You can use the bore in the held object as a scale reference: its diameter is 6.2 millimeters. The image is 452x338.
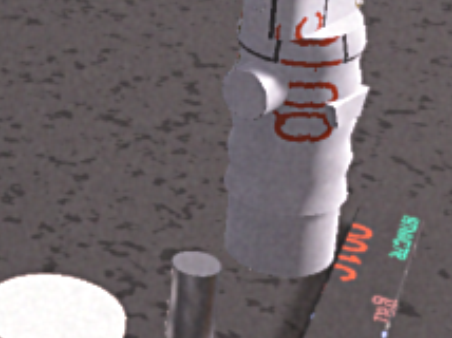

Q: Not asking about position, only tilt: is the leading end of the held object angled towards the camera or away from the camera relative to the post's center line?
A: away
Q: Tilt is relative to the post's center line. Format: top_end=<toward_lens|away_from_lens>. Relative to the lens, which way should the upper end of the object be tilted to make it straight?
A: top_end=away_from_lens
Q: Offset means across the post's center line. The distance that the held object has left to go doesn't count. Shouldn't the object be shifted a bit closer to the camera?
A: Yes
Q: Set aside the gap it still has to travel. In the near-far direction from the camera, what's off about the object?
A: It's too far from the camera.
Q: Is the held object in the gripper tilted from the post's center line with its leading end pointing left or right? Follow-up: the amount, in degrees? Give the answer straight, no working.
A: right, 1°
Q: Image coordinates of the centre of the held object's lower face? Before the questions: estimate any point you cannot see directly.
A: x=278, y=249
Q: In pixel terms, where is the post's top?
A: x=196, y=263
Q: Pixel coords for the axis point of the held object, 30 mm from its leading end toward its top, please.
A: x=301, y=24
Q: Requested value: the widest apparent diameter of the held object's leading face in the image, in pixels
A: 109 px
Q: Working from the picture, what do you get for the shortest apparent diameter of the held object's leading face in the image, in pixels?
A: 55 px
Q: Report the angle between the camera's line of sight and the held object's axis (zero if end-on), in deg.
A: 58°
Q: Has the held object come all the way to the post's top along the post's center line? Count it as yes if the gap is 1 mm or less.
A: yes
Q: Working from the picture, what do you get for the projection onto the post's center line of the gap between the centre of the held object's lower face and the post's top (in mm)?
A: 0.7 mm
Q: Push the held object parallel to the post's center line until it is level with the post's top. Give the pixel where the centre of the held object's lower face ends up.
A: x=277, y=254
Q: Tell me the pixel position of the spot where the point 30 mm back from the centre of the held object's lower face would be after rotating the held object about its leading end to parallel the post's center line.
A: x=308, y=21
